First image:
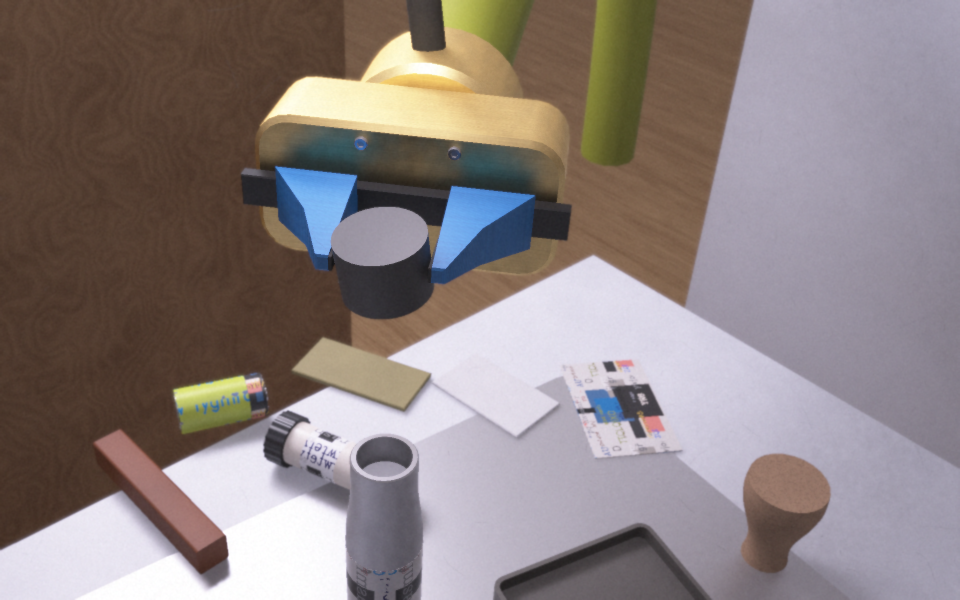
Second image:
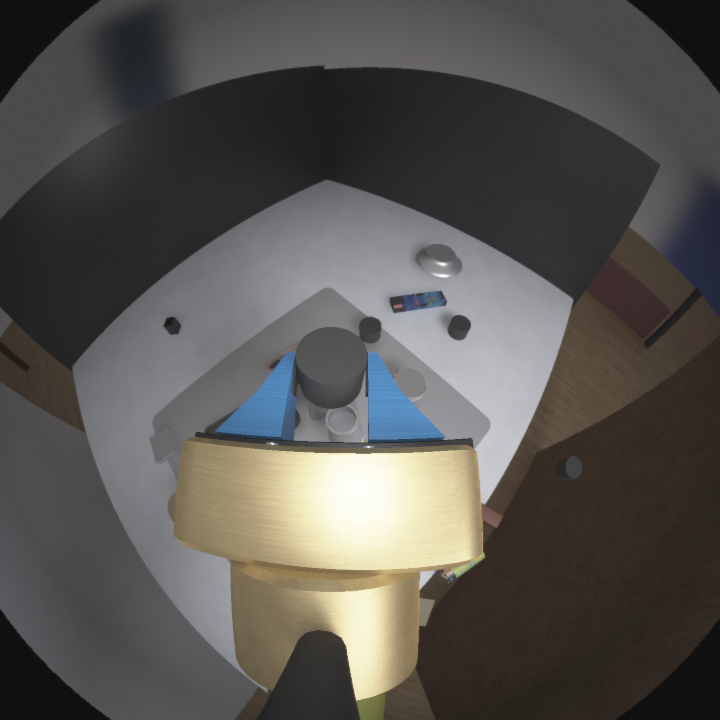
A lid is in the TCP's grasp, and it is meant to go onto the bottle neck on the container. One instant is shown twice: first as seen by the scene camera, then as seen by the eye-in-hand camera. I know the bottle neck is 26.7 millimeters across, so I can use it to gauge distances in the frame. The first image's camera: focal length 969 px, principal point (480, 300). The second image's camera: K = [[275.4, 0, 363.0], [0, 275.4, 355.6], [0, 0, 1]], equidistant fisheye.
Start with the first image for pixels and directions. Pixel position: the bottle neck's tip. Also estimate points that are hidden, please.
(384, 456)
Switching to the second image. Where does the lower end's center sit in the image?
(331, 380)
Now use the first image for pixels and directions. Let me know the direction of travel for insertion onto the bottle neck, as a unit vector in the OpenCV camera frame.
[-0.06, 0.81, 0.58]
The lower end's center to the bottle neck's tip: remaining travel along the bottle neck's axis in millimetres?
75.8 mm
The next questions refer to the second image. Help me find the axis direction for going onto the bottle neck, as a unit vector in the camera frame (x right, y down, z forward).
[0.00, 0.51, 0.86]
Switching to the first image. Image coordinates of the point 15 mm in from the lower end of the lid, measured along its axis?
(382, 254)
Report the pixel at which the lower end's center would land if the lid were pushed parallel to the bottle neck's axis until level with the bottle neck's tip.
(387, 448)
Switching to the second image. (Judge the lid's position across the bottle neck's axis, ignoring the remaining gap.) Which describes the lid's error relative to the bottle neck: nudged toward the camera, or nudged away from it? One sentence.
It's nudged toward the camera.
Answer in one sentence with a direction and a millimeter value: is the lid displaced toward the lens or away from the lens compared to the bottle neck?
It is displaced 4.2 mm toward the lens.
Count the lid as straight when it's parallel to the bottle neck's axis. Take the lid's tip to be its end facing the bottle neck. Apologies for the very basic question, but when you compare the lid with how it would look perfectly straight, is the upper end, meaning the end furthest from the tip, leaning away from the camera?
Yes
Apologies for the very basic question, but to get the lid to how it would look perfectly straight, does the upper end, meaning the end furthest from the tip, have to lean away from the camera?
No
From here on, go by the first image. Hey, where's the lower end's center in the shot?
(388, 288)
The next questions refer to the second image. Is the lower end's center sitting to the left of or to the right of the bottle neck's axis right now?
left
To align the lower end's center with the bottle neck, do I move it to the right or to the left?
right
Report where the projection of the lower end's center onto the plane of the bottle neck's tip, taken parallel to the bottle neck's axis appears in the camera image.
(341, 424)
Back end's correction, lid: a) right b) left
b
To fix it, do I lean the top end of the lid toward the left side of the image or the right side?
Left side
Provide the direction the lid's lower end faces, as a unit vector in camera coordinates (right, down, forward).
[-0.11, 0.60, 0.79]
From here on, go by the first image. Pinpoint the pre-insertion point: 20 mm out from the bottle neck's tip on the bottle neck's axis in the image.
(384, 417)
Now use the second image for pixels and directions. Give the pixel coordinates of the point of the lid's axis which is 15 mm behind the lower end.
(331, 363)
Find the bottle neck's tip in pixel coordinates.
(342, 418)
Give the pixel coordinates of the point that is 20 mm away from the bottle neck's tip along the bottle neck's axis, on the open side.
(340, 409)
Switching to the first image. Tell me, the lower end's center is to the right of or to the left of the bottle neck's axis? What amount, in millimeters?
1.1 mm right
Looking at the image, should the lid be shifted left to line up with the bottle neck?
Yes
